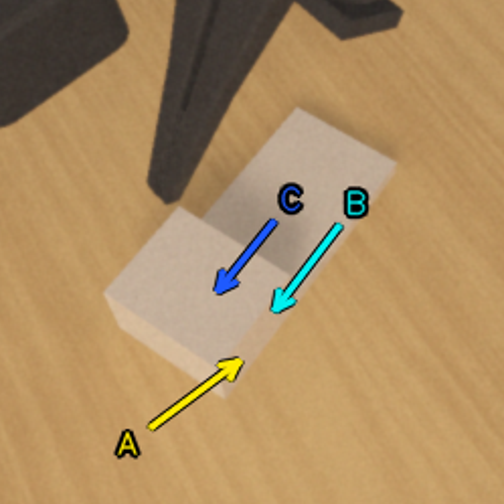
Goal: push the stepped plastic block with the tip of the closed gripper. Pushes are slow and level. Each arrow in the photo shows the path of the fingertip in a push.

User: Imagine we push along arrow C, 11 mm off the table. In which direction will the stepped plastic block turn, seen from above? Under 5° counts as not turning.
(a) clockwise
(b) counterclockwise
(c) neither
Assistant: c
